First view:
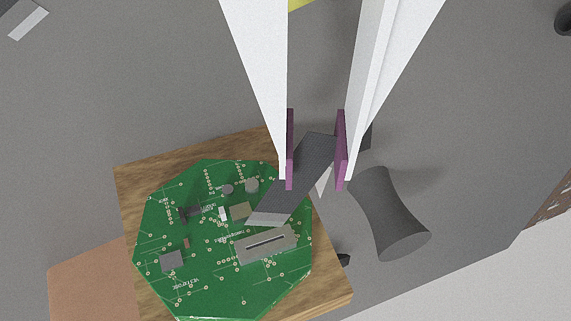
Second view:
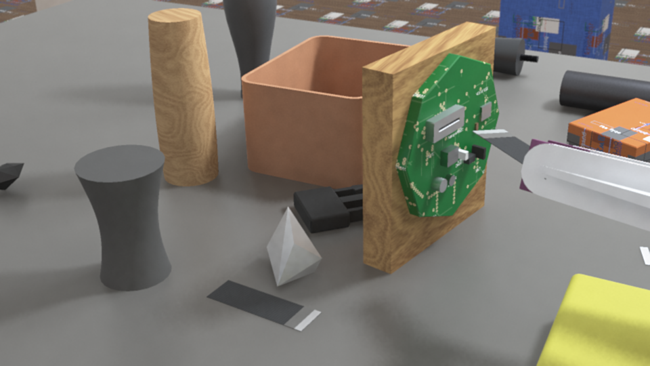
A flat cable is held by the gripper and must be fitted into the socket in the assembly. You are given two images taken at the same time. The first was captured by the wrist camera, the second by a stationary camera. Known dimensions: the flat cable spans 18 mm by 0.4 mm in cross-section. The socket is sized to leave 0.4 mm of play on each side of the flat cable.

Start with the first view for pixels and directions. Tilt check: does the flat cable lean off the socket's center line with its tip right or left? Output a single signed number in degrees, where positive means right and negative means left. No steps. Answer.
-26
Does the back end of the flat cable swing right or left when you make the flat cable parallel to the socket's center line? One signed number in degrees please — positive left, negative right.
26
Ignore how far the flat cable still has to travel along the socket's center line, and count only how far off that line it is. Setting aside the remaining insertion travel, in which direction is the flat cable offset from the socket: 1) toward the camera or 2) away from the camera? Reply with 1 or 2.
1
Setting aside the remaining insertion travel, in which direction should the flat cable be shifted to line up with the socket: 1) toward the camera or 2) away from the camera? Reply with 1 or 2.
2
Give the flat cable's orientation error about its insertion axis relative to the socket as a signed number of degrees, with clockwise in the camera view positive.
8°
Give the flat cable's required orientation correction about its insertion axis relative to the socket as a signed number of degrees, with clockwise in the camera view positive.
-8°
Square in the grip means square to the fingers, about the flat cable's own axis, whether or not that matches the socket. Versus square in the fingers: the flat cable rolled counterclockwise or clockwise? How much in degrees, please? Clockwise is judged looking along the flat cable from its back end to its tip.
counterclockwise, 16 deg
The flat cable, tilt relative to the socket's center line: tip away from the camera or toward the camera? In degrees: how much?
toward, 8 deg
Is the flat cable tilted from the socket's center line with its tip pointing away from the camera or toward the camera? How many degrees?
toward, 8 deg
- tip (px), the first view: (263, 225)
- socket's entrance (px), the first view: (265, 242)
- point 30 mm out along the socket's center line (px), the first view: (263, 212)
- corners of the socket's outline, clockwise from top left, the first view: (245, 247), (283, 234), (284, 237), (246, 249)
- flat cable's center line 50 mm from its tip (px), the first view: (318, 150)
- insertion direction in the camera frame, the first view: [-0.01, 0.57, 0.82]
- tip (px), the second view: (488, 130)
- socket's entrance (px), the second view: (449, 124)
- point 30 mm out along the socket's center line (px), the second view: (502, 138)
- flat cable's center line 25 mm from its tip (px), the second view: (518, 149)
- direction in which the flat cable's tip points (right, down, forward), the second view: [-0.39, -0.41, 0.83]
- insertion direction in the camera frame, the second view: [-0.77, -0.27, 0.58]
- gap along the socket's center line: 21 mm
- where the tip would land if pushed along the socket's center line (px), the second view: (450, 120)
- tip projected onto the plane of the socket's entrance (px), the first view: (264, 246)
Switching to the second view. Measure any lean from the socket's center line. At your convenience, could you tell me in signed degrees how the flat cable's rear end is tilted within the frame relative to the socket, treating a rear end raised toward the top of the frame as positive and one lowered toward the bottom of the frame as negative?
-12°
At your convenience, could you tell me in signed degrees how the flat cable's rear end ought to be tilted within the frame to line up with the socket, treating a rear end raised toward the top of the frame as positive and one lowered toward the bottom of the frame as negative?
+12°
